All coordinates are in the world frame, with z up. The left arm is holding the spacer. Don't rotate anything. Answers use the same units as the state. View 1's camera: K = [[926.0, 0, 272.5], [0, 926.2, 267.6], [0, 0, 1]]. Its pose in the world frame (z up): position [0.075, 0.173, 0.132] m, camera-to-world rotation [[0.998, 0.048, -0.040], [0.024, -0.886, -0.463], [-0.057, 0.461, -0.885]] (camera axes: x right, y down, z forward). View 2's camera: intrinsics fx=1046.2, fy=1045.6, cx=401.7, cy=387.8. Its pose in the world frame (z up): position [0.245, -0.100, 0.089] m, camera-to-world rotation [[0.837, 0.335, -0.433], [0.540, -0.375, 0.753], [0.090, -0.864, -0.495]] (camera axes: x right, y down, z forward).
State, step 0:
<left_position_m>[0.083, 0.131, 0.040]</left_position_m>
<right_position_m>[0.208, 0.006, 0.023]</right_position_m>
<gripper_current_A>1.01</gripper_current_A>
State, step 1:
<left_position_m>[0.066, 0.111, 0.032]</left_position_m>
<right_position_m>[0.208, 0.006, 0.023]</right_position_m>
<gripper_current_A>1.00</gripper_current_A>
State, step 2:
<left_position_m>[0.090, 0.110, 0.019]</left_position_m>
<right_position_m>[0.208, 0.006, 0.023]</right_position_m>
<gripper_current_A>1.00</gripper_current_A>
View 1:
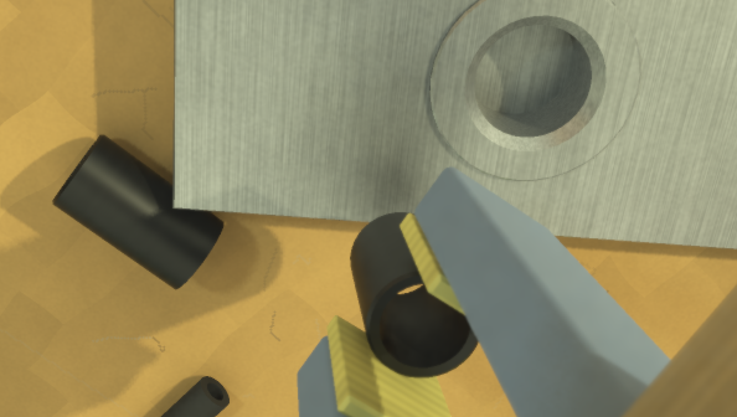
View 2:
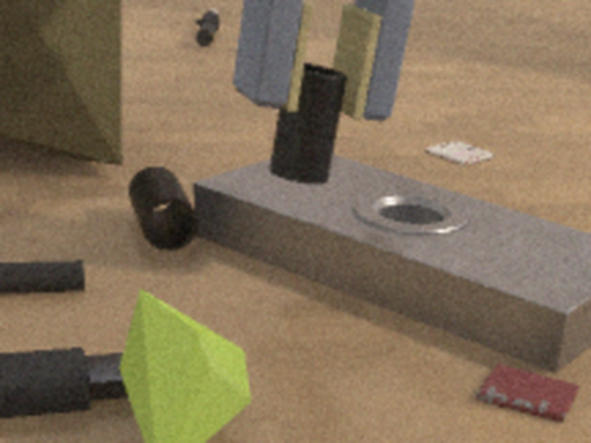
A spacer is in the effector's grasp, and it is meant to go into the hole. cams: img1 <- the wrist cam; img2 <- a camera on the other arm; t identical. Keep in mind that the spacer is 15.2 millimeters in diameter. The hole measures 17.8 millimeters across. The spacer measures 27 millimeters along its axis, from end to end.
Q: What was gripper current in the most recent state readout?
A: 1.00 A

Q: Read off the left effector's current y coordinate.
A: 0.110 m
